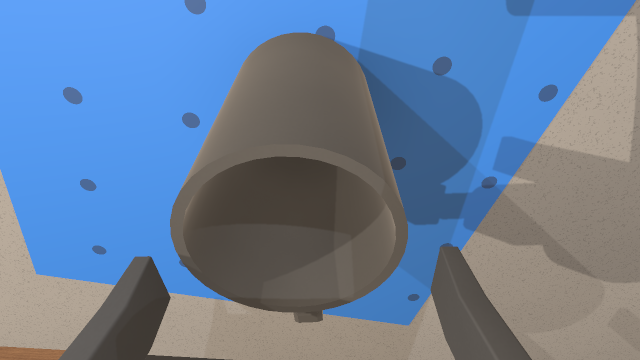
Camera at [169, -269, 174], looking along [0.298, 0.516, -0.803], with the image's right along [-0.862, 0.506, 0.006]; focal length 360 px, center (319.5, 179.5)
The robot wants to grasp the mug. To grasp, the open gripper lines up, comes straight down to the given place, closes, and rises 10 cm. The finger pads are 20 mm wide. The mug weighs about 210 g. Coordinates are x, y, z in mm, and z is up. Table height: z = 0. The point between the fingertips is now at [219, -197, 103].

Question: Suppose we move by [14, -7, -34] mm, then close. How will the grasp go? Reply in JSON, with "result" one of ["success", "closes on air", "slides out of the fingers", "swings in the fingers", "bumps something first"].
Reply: {"result": "bumps something first"}

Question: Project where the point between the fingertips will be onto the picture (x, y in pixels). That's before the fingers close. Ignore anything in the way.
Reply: [260, 202]

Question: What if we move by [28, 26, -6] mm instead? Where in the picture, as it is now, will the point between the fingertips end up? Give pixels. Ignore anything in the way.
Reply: [272, 325]

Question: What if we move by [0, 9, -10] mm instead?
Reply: [312, 266]

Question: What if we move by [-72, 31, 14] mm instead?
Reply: [596, 291]
